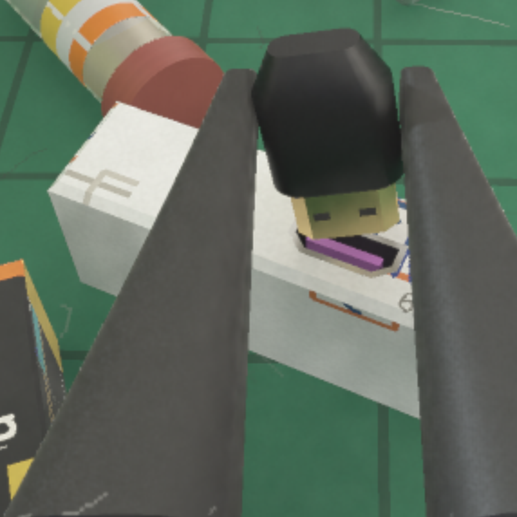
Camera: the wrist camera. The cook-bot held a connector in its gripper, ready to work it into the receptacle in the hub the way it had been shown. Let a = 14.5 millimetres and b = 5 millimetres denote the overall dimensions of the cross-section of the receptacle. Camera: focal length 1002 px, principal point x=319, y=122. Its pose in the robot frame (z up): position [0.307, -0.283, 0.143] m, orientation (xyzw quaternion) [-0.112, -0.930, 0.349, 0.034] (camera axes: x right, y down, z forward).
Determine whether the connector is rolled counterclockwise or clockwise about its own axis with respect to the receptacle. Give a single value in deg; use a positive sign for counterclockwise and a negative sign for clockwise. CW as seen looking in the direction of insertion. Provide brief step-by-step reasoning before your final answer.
Across its leading end, its midline runs from x=299, y=231 to x=399, y=220
Matched to the receptacle, that would run from x=304, y=216 to x=396, y=235
So it's rolled about 24° counterclockwise
Final answer: 24

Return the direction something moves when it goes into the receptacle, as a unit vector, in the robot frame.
[0.00, 0.00, -1.00]

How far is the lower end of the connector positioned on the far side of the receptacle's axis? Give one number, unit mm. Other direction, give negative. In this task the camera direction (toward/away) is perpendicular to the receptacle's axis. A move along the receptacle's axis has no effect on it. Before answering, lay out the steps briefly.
Leading end at x=349, y=225, receptacle at x=344, y=245
Gap along the axis ≈ 2.7 mm
Pushed straight in, it lands at x=349, y=237
Its miss has a component of 8.7 px farther from the camera
Scale that way ≈ 5.97 px/mm
Offset = 8.7 / 5.97 = 1.5 mm
Final answer: 1.5

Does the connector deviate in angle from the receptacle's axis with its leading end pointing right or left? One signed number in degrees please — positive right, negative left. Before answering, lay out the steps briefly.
Leading end at x=349, y=225
30 mm back along its center line: x=313, y=45
If it were straight, that would be at x=350, y=74
The difference has a component of 37.7 px left
At about 8.51 px/mm, that's 37.7 / 8.51 = 4.4 mm
Its upper end leans asin(4.4 / 30) = 8° that way, so its leading end points right
Final answer: 8

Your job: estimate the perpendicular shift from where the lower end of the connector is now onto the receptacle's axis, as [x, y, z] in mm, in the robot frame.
[1.0, 1.3, 0.0]

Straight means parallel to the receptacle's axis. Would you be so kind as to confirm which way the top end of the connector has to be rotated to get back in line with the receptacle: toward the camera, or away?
Toward

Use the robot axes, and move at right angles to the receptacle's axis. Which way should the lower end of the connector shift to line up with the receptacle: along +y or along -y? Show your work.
Move right ≈ -0.6 mm, along [-0.97, 0.25, 0.00]
Move farther from the camera ≈ -1.5 mm, along [-0.25, -0.97, 0.00]
y: -0.6 × 0.25 + -1.5 × -0.97 = 1.3 mm
Final answer: +y

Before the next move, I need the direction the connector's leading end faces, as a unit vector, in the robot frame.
[-0.09, 0.22, -0.97]

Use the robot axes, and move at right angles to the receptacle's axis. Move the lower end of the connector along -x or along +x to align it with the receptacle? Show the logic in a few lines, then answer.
Move right ≈ -0.6 mm, along [-0.97, 0.25, 0.00]
Move farther from the camera ≈ -1.5 mm, along [-0.25, -0.97, 0.00]
x: -0.6 × -0.97 + -1.5 × -0.25 = 1.0 mm
Final answer: +x

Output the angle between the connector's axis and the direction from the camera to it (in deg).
47 degrees

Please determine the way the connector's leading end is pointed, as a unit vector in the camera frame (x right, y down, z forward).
[0.16, 0.78, 0.60]

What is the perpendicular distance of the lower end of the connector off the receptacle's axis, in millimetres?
1.6 mm
